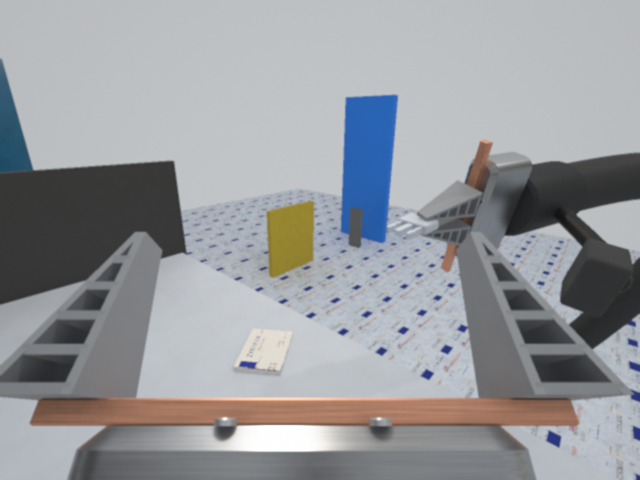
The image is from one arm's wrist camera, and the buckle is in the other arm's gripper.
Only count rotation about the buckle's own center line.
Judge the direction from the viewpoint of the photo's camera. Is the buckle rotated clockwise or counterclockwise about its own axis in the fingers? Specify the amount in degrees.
Counterclockwise, 12°
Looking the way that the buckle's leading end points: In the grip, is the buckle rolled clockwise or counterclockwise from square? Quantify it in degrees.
Clockwise, 12°
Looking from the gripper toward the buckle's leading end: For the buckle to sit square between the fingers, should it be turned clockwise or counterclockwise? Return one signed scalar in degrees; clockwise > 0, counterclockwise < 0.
-12
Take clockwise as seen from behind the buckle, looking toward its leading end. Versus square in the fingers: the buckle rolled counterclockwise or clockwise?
Clockwise
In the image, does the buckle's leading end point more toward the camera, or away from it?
Toward
